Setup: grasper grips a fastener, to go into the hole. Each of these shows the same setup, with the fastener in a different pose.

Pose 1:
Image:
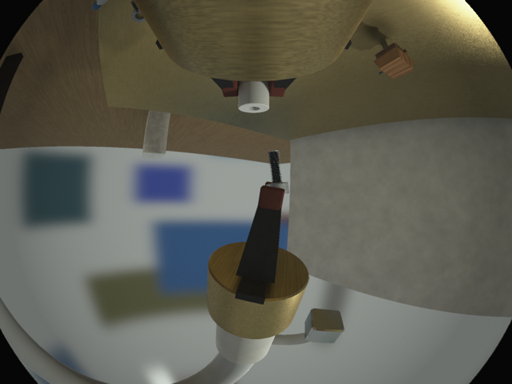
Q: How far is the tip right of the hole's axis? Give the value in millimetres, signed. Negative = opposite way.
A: +13.3
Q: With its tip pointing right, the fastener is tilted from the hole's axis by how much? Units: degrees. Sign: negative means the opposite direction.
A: -7
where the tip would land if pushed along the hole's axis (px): x=272, y=108

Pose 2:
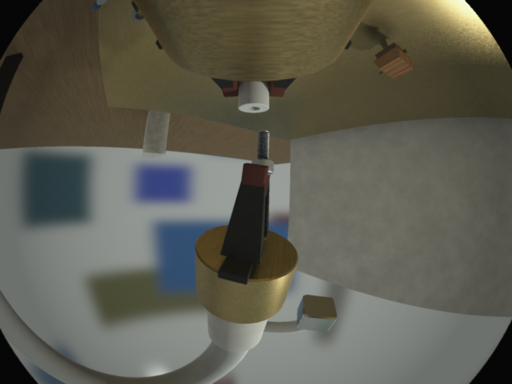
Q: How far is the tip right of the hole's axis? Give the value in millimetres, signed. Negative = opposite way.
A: +7.0
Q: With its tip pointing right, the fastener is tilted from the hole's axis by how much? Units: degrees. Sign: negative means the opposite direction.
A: +2
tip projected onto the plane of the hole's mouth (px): x=263, y=110

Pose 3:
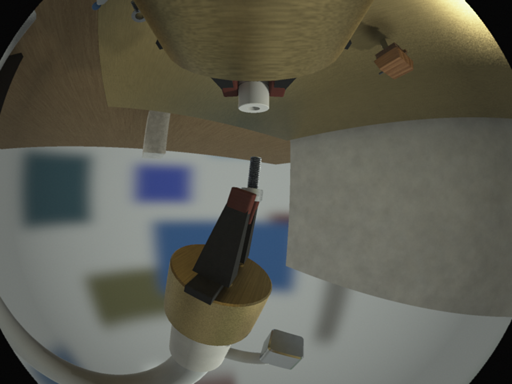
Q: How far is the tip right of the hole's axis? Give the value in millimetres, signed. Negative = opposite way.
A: +1.7
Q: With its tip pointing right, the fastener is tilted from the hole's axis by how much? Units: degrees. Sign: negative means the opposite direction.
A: +7
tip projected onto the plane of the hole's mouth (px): x=256, y=109

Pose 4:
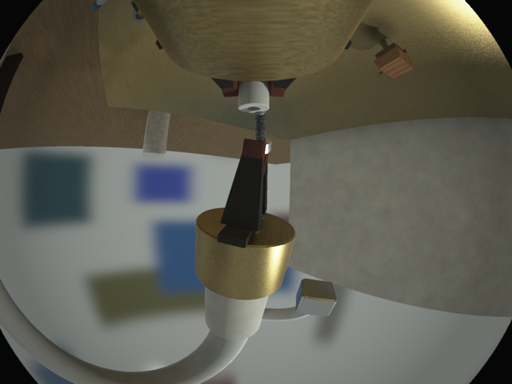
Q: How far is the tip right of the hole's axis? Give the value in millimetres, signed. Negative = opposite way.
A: +4.2
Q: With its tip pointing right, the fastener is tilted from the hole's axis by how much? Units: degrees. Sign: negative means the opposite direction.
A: -2
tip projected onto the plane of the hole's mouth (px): x=259, y=108

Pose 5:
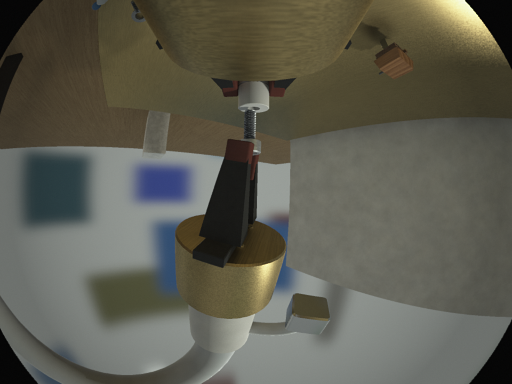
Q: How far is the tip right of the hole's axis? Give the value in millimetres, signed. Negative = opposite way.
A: -2.4
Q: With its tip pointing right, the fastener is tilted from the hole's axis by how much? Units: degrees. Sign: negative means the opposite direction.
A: +1
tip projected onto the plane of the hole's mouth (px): x=250, y=108
